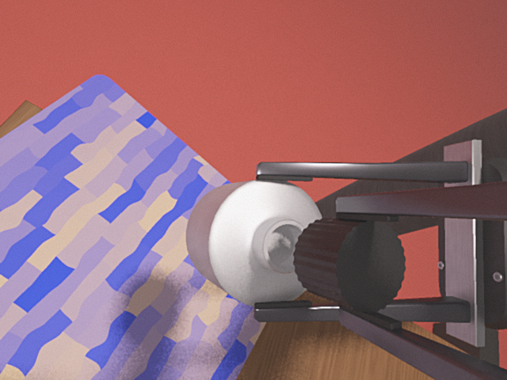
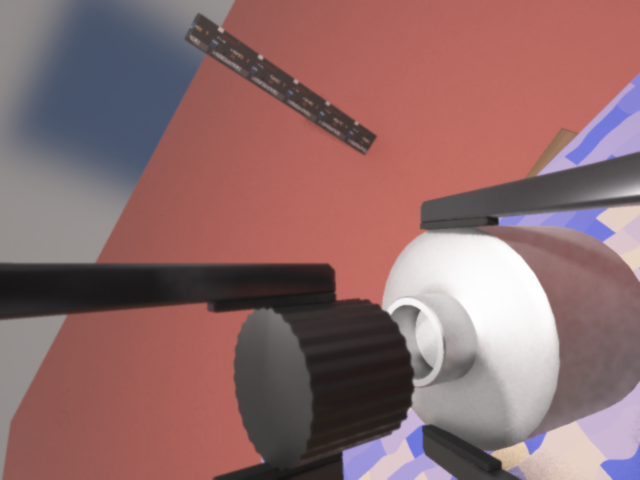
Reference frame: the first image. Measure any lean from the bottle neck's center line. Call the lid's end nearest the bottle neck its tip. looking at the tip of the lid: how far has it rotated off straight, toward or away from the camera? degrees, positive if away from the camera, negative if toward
-3°
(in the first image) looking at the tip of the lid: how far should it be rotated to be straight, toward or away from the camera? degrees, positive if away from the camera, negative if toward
+3°
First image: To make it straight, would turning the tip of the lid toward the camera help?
No
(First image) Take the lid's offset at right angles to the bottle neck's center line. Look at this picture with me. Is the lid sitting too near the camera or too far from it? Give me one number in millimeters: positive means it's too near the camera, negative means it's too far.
-7.0 mm
